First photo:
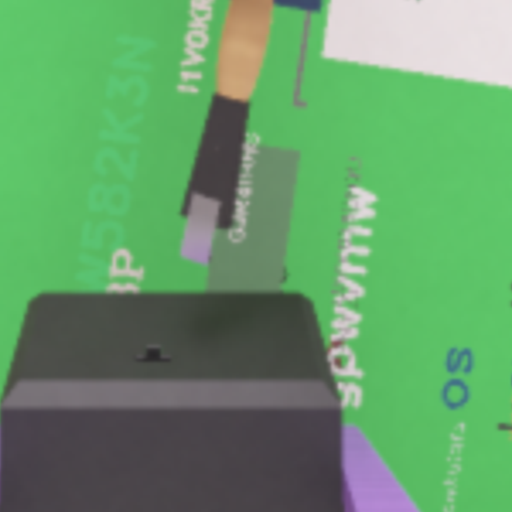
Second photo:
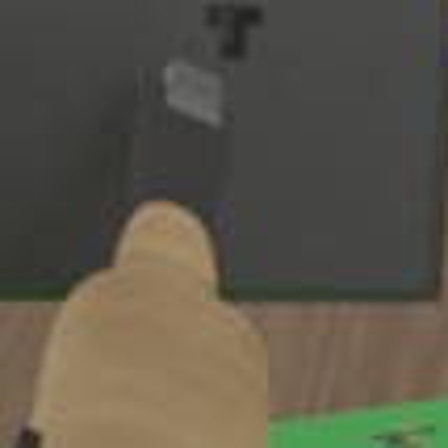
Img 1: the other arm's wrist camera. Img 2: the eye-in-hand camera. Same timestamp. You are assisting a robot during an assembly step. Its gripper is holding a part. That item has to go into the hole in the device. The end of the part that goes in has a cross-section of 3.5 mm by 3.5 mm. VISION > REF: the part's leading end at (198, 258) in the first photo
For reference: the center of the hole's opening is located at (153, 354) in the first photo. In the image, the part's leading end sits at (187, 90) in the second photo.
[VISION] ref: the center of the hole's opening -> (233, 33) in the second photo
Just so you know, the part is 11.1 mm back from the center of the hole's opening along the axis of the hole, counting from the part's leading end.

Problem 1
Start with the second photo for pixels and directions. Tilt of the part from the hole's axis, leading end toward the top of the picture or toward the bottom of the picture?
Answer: up
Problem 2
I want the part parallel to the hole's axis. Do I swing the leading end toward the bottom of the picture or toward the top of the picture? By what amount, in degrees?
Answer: 5° down
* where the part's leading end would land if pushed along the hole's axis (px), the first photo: (198, 351)
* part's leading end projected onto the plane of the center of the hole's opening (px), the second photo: (159, 40)
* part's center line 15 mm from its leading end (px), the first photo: (224, 132)
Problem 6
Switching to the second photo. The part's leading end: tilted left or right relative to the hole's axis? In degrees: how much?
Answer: 13° right
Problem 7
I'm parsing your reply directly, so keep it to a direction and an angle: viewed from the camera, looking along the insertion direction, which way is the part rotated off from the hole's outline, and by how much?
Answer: clockwise 21°
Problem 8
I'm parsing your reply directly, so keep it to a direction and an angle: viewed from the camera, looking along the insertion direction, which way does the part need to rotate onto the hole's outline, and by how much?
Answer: counterclockwise 21°
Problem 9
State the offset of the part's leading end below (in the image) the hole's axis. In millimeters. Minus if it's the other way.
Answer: 0.5
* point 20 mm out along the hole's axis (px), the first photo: (153, 184)
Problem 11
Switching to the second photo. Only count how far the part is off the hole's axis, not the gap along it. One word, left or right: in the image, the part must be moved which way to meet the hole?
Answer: right
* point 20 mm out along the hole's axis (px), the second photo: (299, 127)
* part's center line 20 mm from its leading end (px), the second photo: (171, 229)
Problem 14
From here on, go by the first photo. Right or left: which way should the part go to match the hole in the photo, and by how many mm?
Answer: Left, 5.4 mm
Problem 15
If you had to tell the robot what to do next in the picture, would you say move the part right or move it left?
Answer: I'd say move it left.
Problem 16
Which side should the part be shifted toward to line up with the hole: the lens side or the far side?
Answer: the lens side
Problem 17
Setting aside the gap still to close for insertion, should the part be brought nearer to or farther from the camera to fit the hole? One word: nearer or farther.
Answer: nearer
